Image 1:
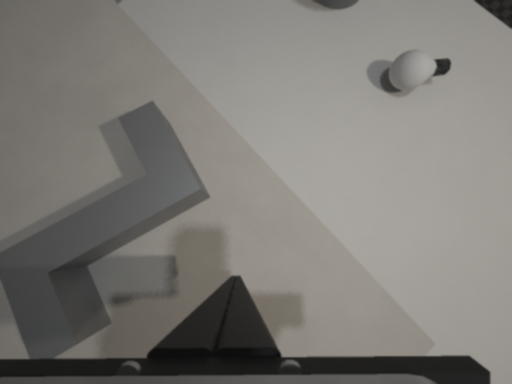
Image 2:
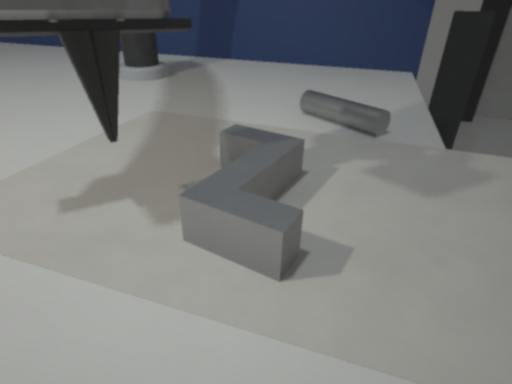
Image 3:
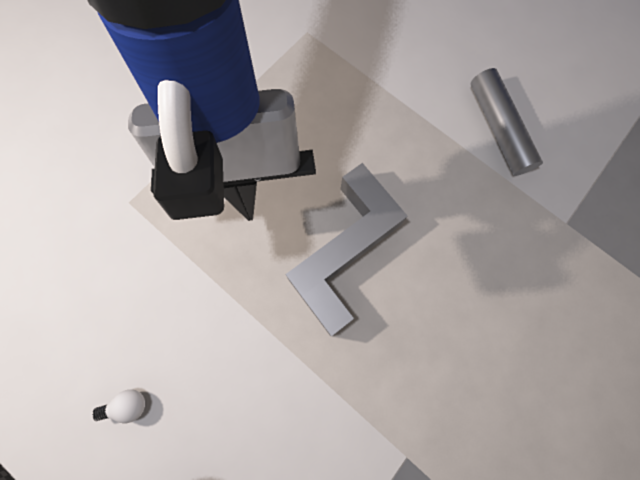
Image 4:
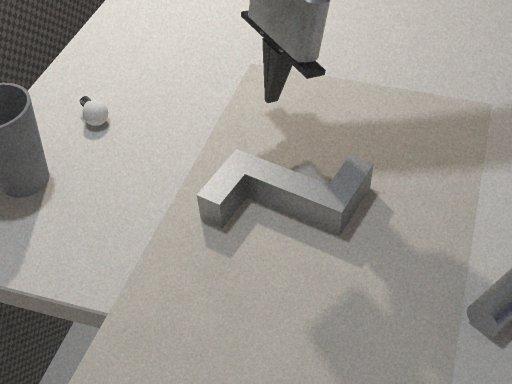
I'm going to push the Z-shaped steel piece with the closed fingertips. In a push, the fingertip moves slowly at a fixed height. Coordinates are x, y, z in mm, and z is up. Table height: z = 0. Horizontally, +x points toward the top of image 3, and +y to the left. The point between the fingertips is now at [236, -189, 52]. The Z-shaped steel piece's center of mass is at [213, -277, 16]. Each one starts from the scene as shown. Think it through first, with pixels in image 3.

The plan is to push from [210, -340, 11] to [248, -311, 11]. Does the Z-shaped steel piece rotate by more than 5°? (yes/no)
Center of mass: [346, 248]
Path: [411, 253] to [380, 215]
Looking along the push, its line passes 48 mm right of the center of mass.
Pushing on the right turns it counterclockwise.
Answer: yes

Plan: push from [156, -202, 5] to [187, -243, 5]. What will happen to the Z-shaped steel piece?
Center of mass: [346, 248]
Path: [267, 310] to [311, 277]
Looking along the push, its line passes 1 mm right of the center of mass.
That leaves almost no lever to turn it.
Answer: It slides along with almost no turn.

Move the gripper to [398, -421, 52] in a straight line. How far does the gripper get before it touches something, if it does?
Path of the gripper's tip: [250, 214] to [491, 59]
Height above the table: 52 mm to 52 mm
Nothing is in the way.
Answer: All the way

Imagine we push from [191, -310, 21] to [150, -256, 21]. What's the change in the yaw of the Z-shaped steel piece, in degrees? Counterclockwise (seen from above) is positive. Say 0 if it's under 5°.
Center of mass: [346, 248]
Path: [382, 271] to [325, 315]
Looking along the push, its line passes 38 mm left of the center of mass.
Pushing on the left turns it clockwise.
Answer: -10

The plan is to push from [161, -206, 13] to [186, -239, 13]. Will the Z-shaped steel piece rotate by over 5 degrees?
Center of mass: [346, 248]
Path: [271, 304] to [307, 277]
Looking along the push, its line passes 1 mm left of the center of mass.
That leaves almost no lever to turn it.
Answer: No.

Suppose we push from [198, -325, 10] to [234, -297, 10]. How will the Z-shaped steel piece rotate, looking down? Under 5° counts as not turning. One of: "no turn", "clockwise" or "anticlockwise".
Center of mass: [346, 248]
Path: [396, 265] to [366, 229]
Looking along the push, its line passes 29 mm right of the center of mass.
Pushing on the right turns it counterclockwise.
Answer: anticlockwise

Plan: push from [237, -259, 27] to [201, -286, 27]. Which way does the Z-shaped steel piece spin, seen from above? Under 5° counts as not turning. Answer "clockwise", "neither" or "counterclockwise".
Center of mass: [346, 248]
Path: [328, 222] to [357, 259]
The line of the push goes through the center of mass.
That leaves almost no lever to turn it.
Answer: neither
